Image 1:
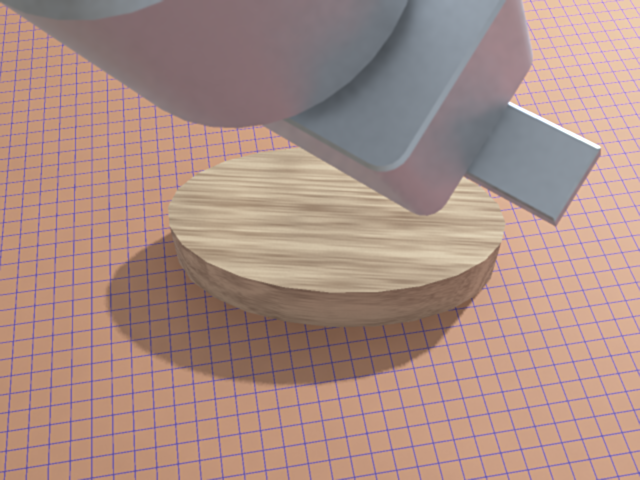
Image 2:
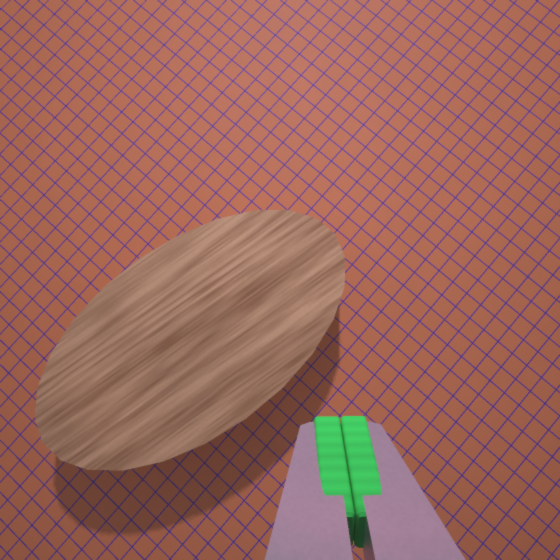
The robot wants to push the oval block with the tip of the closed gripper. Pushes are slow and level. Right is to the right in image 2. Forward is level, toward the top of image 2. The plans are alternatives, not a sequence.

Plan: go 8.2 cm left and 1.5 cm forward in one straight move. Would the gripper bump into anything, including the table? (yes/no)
no

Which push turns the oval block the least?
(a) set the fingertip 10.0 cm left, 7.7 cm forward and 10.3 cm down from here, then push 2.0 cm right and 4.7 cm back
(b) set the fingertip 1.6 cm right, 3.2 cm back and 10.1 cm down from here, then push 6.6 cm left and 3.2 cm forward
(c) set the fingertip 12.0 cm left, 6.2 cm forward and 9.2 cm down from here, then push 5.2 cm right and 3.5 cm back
(c)

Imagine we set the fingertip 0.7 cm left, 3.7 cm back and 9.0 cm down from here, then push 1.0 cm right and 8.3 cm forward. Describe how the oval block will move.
It slides, and turns counterclockwise by about 15° (seen from above).

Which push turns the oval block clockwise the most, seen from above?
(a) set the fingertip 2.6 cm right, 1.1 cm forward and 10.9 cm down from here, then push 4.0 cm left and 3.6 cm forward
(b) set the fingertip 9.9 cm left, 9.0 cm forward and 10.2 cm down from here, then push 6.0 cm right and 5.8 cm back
(b)

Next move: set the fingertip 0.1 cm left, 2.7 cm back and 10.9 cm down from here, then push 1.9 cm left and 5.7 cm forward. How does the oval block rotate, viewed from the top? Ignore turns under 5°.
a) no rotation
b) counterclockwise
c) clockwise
b

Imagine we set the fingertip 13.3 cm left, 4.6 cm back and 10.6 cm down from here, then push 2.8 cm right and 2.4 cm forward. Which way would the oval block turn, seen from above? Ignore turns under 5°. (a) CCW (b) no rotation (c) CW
b
